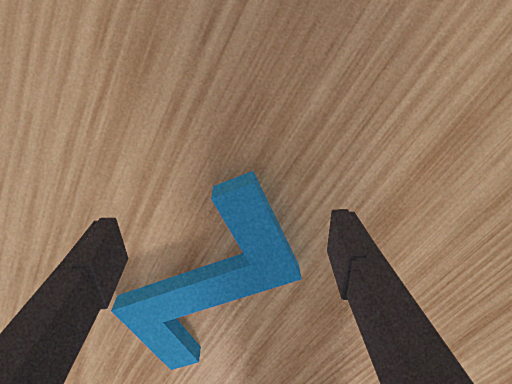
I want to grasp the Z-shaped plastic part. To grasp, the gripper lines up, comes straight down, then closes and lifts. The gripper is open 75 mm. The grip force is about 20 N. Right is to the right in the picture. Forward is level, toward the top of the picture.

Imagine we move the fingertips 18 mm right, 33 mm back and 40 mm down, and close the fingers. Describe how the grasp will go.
It's held firmly, and lifts cleanly.

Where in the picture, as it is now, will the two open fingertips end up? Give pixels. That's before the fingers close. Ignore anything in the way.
(194, 237) and (338, 232)

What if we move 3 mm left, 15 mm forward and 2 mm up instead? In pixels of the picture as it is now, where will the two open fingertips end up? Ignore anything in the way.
(103, 208) and (326, 200)

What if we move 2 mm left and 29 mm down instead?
(139, 195) and (310, 189)

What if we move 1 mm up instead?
(122, 240) and (329, 233)
